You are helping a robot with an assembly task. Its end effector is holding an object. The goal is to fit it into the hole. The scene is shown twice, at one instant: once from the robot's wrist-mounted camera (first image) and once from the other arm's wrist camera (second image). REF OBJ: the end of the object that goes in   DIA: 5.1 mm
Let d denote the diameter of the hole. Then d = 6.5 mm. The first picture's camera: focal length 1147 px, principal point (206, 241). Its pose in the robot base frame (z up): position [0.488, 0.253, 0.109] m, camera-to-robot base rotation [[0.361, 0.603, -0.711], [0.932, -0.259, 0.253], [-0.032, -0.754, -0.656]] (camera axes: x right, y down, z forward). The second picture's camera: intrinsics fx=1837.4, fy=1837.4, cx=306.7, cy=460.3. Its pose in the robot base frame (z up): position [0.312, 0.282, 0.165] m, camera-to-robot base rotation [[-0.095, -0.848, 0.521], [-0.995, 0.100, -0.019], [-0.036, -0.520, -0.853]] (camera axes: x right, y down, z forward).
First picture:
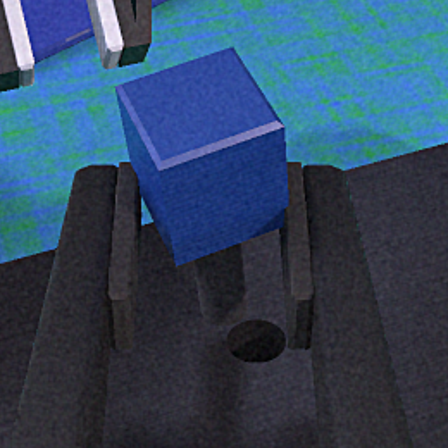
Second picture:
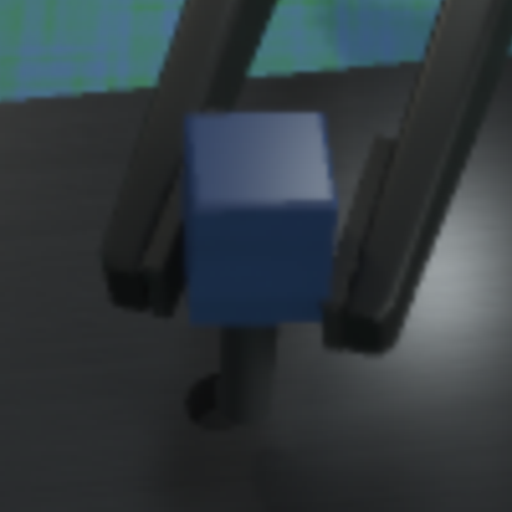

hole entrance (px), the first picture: (256, 340)
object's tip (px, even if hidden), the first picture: (224, 309)
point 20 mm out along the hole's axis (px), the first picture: (255, 196)
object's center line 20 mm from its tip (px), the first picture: (207, 184)
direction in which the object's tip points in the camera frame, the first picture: [0.09, 0.63, 0.77]
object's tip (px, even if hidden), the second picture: (244, 408)
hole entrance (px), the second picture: (219, 402)
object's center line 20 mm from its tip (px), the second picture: (254, 252)
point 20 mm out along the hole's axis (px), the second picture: (201, 274)
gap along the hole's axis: 3.1 mm
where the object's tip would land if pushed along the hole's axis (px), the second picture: (246, 425)
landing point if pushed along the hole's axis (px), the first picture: (225, 329)

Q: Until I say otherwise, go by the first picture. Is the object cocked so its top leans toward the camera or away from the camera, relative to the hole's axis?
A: toward

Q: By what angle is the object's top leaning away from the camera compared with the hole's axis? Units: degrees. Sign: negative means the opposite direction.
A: -9.5

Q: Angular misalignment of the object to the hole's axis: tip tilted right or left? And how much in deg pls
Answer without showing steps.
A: 3.3 degrees right

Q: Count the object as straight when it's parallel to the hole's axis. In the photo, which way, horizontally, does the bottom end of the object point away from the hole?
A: Right
